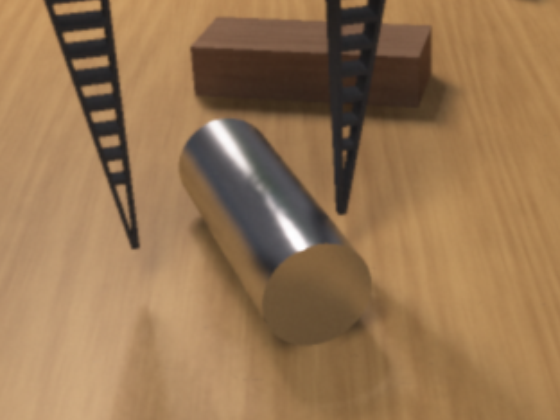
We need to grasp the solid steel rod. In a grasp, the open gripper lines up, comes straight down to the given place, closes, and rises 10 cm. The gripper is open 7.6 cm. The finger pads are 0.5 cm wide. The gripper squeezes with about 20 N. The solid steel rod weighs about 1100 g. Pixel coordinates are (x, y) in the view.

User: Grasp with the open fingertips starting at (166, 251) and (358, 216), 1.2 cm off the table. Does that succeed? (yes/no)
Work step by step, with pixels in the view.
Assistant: Way in: clear.
The fingers overlap it by 2.7 cm from their tips.
Width at the pads: 3.9 cm
Once gripped, the pads press on it head-on.
Weight: about 1100 g
Center of mass: (266, 222), 0.5 cm horizontally from the middle of where it's gripped
The pads can hold that.
Answer: yes
